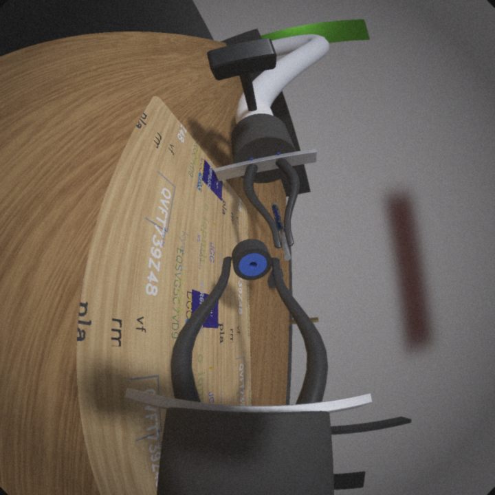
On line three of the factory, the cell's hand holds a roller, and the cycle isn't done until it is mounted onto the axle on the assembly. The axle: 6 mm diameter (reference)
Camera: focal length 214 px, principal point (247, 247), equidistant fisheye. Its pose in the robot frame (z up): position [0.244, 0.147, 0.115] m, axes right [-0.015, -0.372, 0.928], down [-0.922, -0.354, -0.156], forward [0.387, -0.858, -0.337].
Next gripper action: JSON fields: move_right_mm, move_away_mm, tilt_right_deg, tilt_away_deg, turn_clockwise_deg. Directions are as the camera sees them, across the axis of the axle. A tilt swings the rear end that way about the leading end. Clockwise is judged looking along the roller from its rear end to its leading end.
{"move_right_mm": 31.8, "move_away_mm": 9.7, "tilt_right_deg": -10, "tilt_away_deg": -3, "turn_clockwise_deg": 0}
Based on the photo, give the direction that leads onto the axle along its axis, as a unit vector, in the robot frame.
[0.80, -0.56, -0.19]
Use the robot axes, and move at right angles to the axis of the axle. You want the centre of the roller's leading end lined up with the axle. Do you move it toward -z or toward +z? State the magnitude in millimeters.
+z, 29 mm
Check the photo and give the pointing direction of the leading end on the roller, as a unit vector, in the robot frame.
[0.81, -0.48, -0.34]
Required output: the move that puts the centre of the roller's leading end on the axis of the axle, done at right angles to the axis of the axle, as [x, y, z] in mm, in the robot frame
[-4.1, -15.5, 29.1]
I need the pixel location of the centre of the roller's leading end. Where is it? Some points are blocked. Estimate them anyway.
(249, 254)
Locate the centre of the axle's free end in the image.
(287, 257)
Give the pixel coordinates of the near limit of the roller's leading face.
(247, 238)
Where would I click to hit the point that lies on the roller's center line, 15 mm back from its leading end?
(252, 264)
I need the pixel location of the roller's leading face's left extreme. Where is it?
(231, 258)
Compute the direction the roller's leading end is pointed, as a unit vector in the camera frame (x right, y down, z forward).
[-0.15, -0.53, 0.84]
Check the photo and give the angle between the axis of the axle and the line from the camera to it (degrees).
35°
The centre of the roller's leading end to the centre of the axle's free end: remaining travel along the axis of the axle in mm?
3 mm
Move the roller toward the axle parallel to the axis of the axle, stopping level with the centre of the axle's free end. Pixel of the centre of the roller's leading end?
(249, 252)
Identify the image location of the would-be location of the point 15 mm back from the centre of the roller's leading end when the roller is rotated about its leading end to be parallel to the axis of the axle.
(249, 264)
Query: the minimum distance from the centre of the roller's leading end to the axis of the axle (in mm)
33 mm
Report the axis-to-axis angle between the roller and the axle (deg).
10°
